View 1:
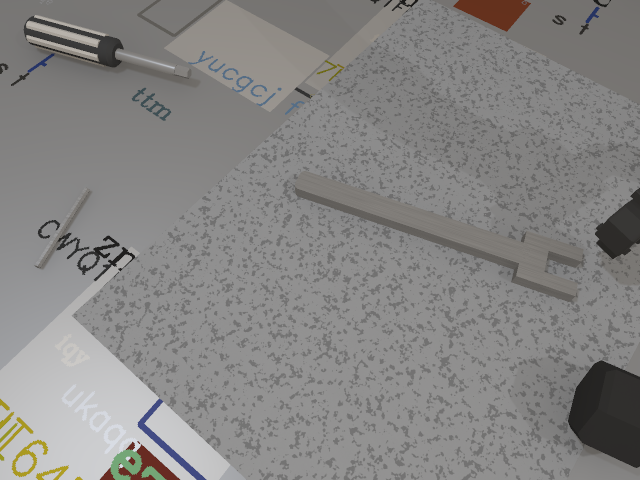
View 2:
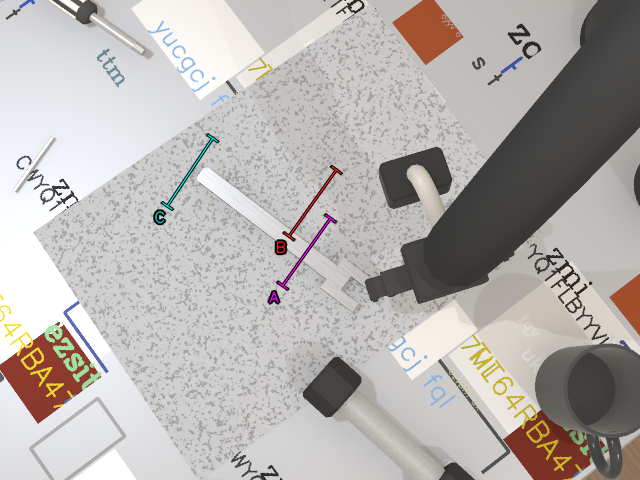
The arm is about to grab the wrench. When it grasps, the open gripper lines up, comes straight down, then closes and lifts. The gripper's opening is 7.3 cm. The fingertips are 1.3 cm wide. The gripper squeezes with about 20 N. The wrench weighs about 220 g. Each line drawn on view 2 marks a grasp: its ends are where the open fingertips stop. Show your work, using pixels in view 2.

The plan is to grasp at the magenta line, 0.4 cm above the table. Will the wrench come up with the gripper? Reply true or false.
Open fingertips: [282, 285] and [330, 218]
Way in: clear.
The fingers overlap it by 0.5 cm from their tips.
Width at the pads: 1.5 cm
Once gripped, the pads press on it head-on.
Weight: about 220 g
Center of mass: [289, 240], 1.8 cm horizontally from the middle of where it's gripped
The pads can hold that.
Answer: true
